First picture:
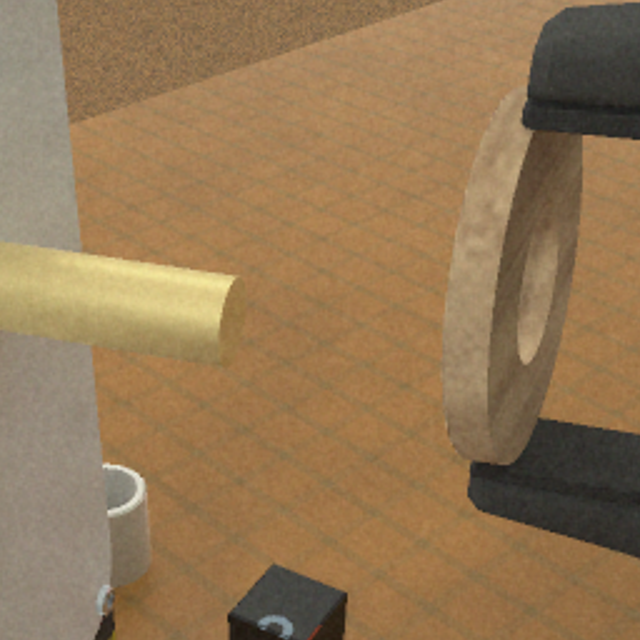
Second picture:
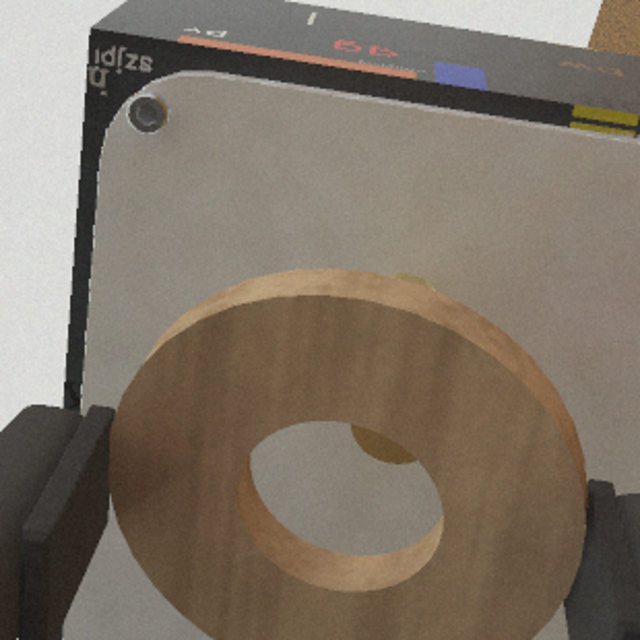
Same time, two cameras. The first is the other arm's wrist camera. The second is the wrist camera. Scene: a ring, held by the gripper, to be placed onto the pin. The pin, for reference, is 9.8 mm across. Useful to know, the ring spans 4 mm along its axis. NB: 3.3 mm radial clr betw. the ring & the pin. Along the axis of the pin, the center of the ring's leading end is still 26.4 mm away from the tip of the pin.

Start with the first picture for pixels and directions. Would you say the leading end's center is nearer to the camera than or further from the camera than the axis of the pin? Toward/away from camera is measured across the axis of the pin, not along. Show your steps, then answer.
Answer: The first picture: leading end at (495, 280), pin at (232, 322)
The second picture: leading end at (348, 475), pin at (398, 422)
Let g be the gap along the axis, d the offset away from the first picture's camera, and s the offset downward in the first picture
s ≈ -8.4 mm
In the first picture it looks 26.6 mm out along the axis: 0.96 g + 0.27 d + 0.01 s = 26.6
In the second picture it looks 4.5 mm out along the axis: 0.47 g - 0.71 d + 0.53 s = 4.5
Solving: g = 26.4 mm, d = 4.9 mm
=> further
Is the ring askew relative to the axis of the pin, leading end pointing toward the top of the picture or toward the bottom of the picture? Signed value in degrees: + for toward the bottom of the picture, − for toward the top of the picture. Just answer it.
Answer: +2
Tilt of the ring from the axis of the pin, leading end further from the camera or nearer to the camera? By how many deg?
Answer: 10 degrees further
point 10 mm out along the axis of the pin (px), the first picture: (322, 337)
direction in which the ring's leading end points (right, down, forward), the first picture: [-0.89, -0.19, 0.41]
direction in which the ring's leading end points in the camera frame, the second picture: [0.20, -0.46, 0.86]
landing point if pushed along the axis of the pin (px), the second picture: (363, 341)
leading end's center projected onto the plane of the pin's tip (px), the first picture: (255, 246)
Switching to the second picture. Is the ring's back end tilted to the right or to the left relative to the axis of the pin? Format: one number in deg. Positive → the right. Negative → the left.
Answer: -7
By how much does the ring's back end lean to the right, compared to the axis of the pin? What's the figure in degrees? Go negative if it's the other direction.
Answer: -7
